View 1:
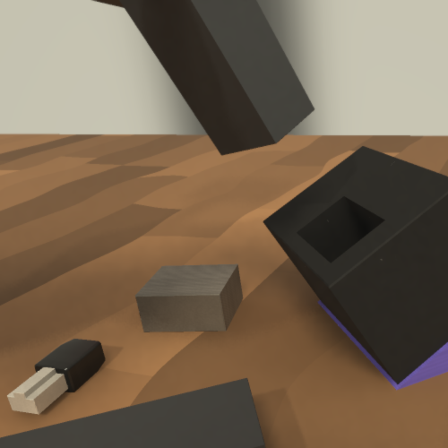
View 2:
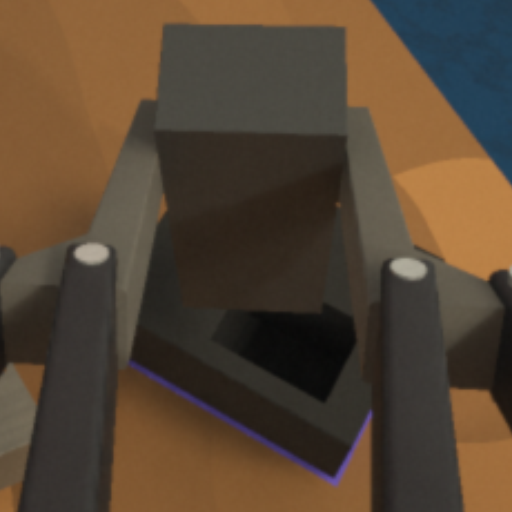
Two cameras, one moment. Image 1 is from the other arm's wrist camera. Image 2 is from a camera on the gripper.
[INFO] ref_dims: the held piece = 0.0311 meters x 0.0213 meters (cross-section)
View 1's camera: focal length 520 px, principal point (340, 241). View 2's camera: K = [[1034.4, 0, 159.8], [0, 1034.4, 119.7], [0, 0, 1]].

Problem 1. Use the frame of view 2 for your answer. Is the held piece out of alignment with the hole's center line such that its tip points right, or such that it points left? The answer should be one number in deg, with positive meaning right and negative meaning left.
+1
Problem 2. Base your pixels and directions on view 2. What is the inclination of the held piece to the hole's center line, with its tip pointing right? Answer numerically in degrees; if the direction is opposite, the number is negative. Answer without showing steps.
+1
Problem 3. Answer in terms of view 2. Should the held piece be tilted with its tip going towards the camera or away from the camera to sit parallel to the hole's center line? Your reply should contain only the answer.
away
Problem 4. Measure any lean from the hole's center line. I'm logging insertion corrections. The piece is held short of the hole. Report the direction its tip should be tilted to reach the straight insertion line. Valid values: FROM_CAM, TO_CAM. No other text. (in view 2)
FROM_CAM
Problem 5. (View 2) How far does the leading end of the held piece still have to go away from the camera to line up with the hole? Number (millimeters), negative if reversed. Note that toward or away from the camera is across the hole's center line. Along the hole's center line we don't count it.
-3
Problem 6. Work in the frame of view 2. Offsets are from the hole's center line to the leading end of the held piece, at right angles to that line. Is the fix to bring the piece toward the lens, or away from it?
Toward the lens, 3 mm.
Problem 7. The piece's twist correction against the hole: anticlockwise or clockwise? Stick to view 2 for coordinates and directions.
The twist correction is clockwise.
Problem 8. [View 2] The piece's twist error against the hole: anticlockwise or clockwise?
The twist error is anticlockwise.
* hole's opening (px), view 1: (337, 226)
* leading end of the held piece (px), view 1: (267, 133)
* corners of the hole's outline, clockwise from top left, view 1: (296, 232), (343, 196), (385, 220), (330, 263)
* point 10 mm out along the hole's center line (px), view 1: (324, 206)
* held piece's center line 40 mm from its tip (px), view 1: (200, 21)
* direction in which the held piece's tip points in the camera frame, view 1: [0.45, 0.77, 0.45]
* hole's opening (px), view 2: (287, 332)
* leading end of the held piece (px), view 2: (253, 266)
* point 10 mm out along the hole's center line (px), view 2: (289, 321)
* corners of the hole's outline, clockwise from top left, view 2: (253, 264), (366, 324), (324, 404), (209, 339)
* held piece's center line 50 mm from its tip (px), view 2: (252, 163)
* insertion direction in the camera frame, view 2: [0.06, 0.46, 0.89]
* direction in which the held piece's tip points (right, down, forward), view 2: [0.08, 0.51, 0.85]
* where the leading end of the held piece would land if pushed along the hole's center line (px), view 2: (250, 316)
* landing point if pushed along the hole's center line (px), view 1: (324, 220)
